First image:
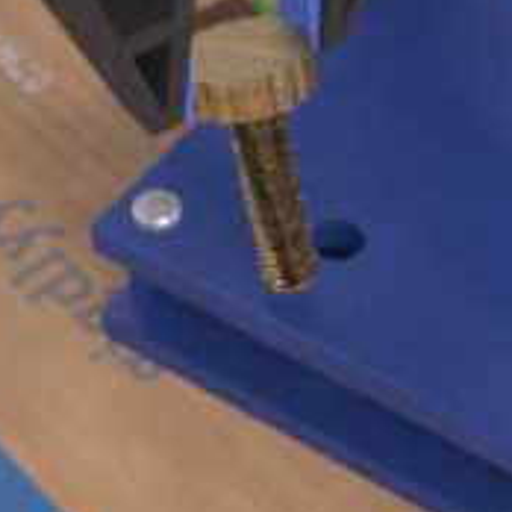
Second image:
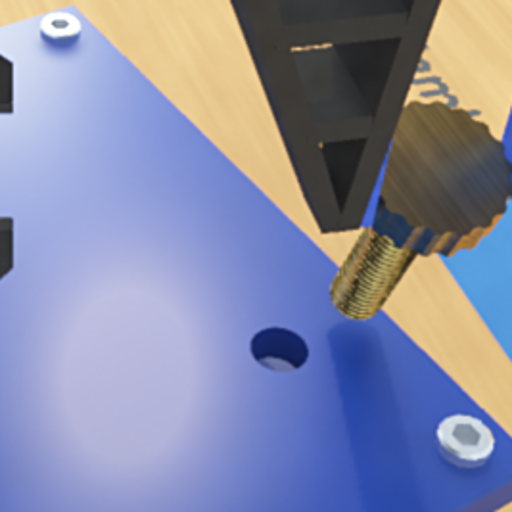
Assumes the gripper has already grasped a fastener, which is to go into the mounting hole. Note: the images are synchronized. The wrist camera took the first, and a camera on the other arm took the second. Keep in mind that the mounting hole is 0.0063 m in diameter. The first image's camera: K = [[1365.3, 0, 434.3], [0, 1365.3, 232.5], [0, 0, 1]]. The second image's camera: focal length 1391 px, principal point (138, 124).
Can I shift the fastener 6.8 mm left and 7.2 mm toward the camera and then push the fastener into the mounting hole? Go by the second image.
No. Swing the fastener's top 9° left and 17° away from the camera, pivoting on its leading end. Then make that move, and push it straight in.
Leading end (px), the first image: (291, 277)
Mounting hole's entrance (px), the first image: (337, 239)
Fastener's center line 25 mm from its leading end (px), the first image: (247, 79)
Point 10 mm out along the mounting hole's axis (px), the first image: (342, 181)
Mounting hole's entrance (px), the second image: (279, 349)
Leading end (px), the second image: (355, 296)
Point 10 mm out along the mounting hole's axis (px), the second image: (291, 283)
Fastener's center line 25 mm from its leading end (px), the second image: (427, 183)
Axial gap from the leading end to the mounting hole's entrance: 3.1 mm
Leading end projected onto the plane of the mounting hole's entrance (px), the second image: (351, 316)
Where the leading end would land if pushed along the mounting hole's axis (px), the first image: (291, 295)
